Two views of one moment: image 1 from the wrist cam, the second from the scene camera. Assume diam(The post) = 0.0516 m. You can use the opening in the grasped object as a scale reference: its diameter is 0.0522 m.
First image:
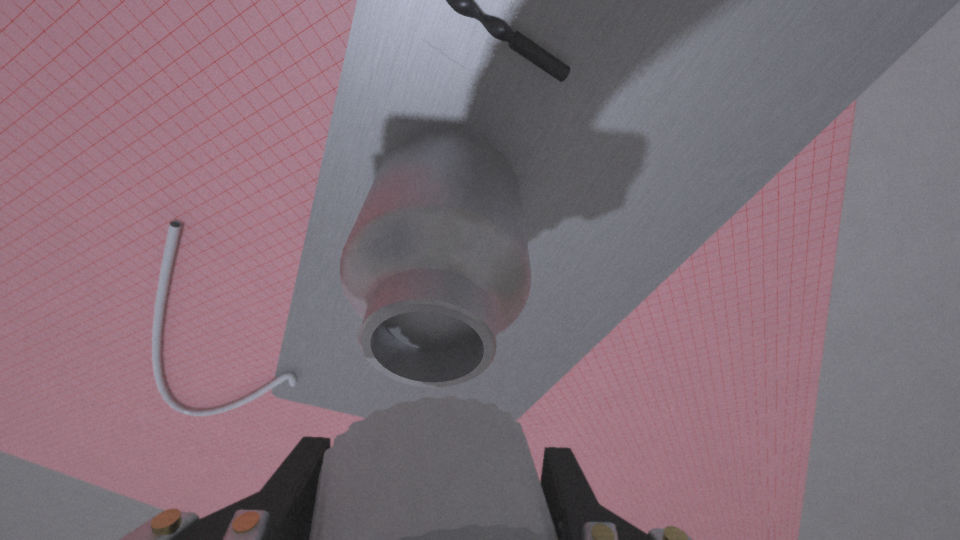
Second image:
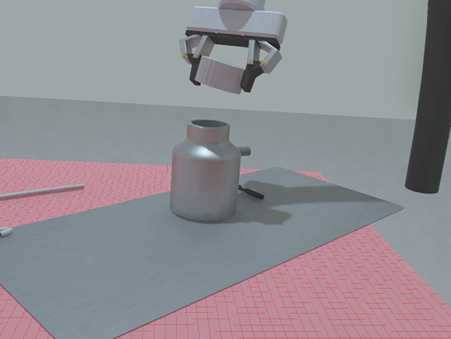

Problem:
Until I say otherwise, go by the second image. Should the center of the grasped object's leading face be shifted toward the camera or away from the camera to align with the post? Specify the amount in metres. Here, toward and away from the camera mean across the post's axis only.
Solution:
0.0036 m toward
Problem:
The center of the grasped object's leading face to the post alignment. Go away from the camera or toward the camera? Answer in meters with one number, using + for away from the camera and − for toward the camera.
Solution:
-0.0036
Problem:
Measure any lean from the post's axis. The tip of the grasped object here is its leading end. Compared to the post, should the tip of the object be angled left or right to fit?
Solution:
Right.
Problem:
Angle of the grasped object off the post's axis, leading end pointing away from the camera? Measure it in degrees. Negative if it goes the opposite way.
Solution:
-3
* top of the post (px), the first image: (427, 350)
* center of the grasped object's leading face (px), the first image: (428, 463)
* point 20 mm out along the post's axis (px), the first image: (421, 398)
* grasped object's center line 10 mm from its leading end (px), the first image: (431, 500)
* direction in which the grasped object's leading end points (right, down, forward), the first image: [-0.19, -0.54, 0.82]
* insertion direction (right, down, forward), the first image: [0.01, -0.65, 0.76]
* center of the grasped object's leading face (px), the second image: (217, 86)
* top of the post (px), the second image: (208, 123)
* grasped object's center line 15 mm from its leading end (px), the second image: (221, 74)
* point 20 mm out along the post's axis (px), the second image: (210, 106)
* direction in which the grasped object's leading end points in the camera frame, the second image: [-0.30, 0.93, 0.23]
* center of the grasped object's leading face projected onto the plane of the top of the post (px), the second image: (215, 123)
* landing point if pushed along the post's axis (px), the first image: (441, 340)
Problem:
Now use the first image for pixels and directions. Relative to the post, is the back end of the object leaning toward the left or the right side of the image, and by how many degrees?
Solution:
Toward the right side, 10 degrees
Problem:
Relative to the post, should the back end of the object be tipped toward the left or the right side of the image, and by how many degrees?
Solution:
Toward the left side, 10 degrees
